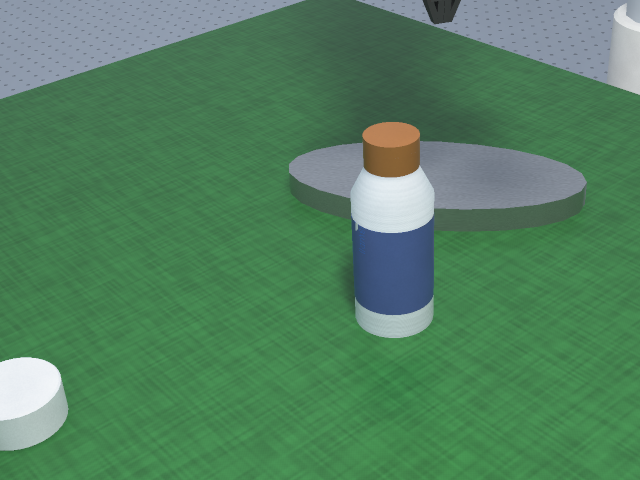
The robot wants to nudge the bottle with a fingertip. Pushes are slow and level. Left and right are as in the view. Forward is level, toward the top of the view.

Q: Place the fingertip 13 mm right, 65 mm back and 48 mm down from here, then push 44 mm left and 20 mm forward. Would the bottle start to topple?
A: Yes
